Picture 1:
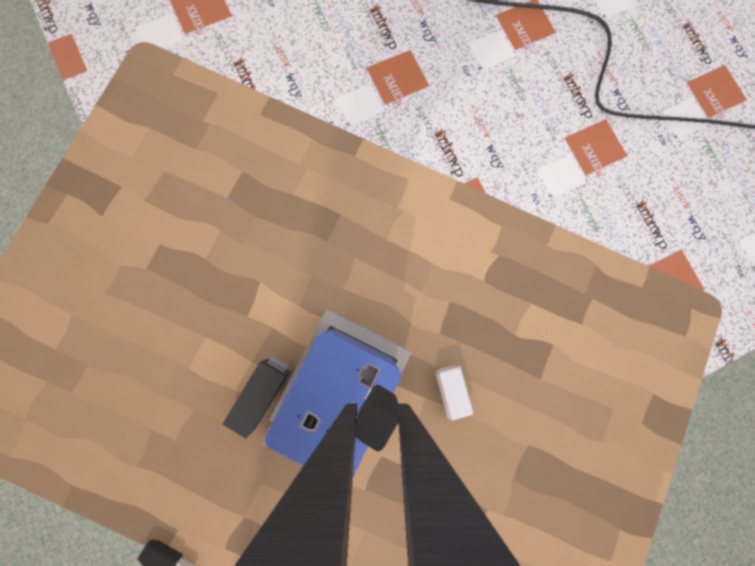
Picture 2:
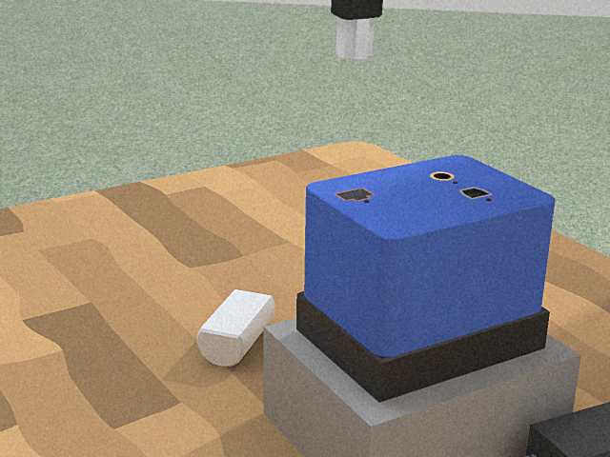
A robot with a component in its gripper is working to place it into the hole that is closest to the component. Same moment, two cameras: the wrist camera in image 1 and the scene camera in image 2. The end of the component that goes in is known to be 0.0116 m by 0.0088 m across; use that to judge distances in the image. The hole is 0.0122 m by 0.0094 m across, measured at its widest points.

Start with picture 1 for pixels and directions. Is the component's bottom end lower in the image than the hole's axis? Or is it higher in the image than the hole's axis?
lower
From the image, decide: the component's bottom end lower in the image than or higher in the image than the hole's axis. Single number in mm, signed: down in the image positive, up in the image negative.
2
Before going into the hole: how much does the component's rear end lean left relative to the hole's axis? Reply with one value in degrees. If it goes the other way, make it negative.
2
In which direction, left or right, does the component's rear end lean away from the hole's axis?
left
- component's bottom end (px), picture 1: [377, 398]
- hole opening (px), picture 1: [369, 375]
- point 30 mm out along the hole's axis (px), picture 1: [370, 385]
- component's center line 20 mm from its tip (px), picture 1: [377, 408]
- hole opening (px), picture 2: [354, 194]
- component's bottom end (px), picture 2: [353, 55]
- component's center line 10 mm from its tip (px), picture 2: [355, 28]
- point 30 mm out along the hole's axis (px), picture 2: [357, 119]
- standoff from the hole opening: 53 mm
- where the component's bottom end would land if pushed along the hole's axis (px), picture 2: [349, 191]
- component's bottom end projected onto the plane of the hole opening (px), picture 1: [374, 378]
